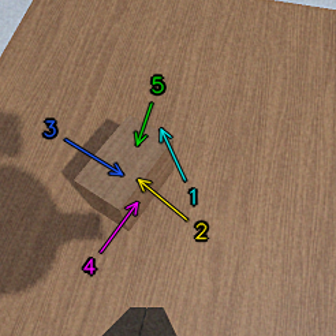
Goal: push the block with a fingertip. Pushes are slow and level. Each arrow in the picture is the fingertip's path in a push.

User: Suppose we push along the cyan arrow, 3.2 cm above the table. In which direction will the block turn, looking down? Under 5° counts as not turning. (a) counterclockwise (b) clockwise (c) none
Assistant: a
